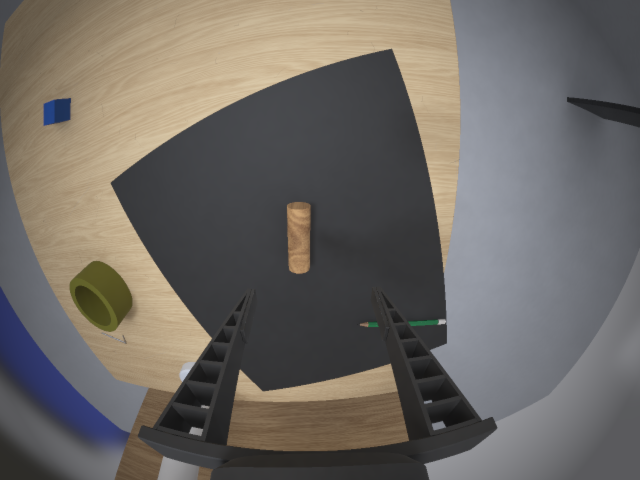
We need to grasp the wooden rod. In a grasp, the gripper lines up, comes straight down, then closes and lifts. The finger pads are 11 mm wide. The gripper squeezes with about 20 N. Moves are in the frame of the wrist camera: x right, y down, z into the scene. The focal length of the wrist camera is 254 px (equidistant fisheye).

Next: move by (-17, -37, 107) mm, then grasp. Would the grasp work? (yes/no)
yes
